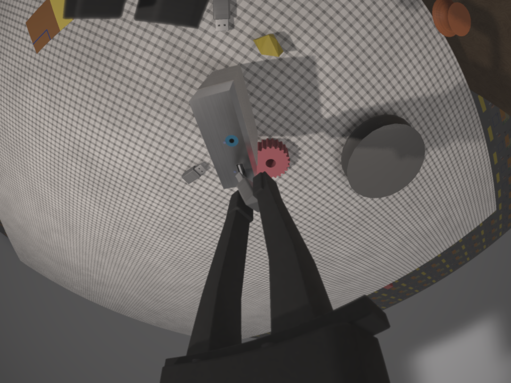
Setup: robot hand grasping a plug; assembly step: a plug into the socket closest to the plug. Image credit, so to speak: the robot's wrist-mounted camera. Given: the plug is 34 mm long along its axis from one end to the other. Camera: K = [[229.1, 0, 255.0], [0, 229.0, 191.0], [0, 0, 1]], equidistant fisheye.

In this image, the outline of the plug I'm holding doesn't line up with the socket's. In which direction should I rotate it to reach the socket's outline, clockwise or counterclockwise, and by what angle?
Clockwise, 28°.
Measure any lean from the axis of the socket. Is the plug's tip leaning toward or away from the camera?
It's leaning away from the camera.
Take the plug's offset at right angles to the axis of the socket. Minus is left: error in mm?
1 mm
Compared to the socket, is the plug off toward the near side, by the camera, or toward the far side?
Toward the far side, 5 mm.
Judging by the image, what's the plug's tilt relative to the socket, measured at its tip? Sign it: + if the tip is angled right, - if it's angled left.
-19°
